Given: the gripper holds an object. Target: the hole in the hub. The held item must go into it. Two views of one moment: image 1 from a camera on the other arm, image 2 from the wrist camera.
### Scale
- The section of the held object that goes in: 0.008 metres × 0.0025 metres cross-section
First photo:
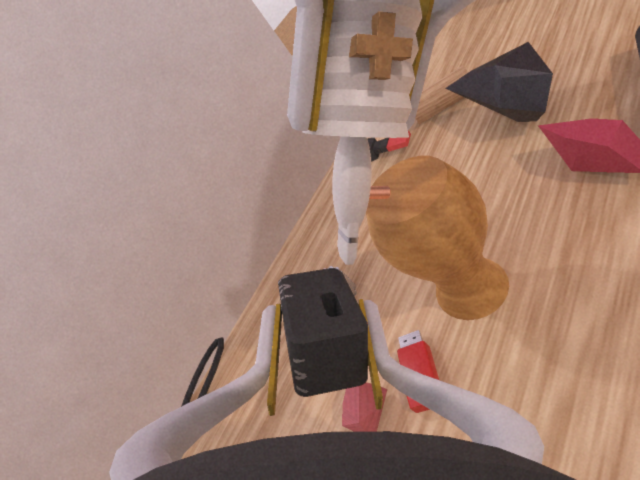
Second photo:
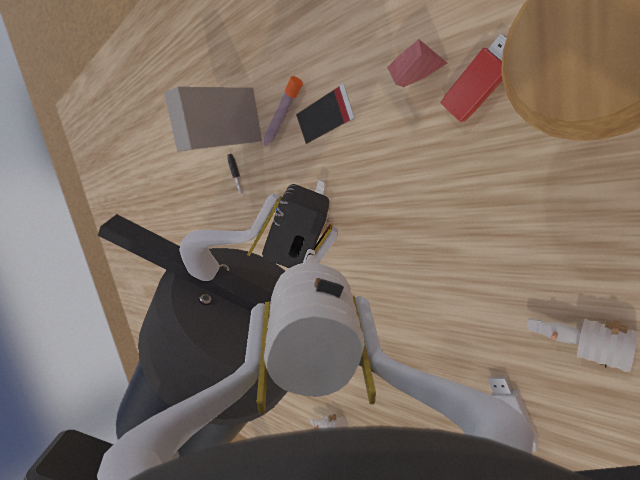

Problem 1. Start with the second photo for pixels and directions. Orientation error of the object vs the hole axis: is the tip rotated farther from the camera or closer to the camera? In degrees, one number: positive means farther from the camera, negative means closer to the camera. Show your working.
Tip at (307, 257)
30 mm back along its center line: (311, 307)
If it were straight, that would be at (293, 313)
The difference has a component of 9.5 px closer to the camera
At about 3.19 px/mm, that's 9.5 / 3.19 = 3.0 mm
Its rear end leans asin(3.0 / 30) = 6° that way, so its tip points farther from the camera
Answer: 6
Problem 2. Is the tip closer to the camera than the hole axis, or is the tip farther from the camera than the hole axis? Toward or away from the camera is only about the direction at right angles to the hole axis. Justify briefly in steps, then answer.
The second photo: tip at (307, 257), hole at (296, 247)
The first photo: tip at (346, 259), hole at (331, 303)
Let g be the gap along the axis, d the offset away from the second photo's camera, and s the offset to the right in the second photo
s ≈ 4.6 mm
In the second photo it looks 2.2 mm out along the axis: 0.47 g + 0.88 d - 0.03 s = 2.2
In the first photo it looks 9.4 mm out along the axis: 0.81 g - 0.57 d + 0.16 s = 9.4
Solving: g = 9.1 mm, d = -2.2 mm
Answer: closer
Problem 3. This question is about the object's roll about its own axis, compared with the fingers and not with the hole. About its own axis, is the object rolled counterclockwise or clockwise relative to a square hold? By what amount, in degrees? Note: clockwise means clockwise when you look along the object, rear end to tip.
22° clockwise
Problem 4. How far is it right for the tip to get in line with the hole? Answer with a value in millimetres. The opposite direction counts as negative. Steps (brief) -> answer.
Tip at (307, 257), hole at (296, 247)
Gap along the axis ≈ 9.1 mm
Pushed straight in, it lands at (310, 245)
Its miss has a component of 13.1 px right
Scale that way ≈ 2.83 px/mm
Offset = 13.1 / 2.83 = 4.6 mm
Answer: -4.6
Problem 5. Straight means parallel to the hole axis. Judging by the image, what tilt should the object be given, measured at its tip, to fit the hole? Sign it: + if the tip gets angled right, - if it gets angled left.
7°
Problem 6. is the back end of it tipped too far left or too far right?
right
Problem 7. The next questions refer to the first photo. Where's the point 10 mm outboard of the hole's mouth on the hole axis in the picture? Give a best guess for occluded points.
(329, 264)
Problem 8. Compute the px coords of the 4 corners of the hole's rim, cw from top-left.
(319, 293), (334, 290), (344, 314), (327, 317)
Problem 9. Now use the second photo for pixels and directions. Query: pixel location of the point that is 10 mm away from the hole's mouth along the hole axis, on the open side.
(292, 260)
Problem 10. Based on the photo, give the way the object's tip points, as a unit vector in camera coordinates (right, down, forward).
[-0.06, -0.37, 0.93]
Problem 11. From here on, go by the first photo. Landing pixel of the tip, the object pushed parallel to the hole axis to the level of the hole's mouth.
(347, 293)
